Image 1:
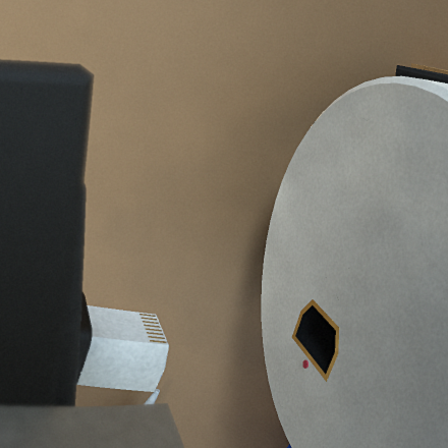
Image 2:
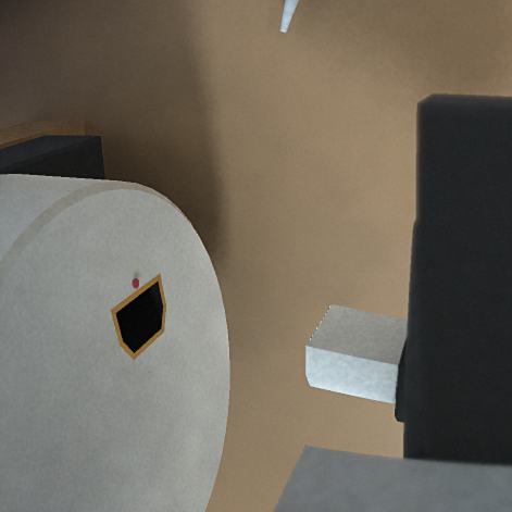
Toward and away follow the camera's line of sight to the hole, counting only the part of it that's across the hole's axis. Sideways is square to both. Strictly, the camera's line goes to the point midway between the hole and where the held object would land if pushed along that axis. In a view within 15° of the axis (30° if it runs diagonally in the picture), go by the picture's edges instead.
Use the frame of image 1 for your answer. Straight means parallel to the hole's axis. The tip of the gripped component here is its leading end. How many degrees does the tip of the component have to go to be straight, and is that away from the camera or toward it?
3°, toward the camera
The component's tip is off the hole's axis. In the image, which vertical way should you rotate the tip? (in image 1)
Up
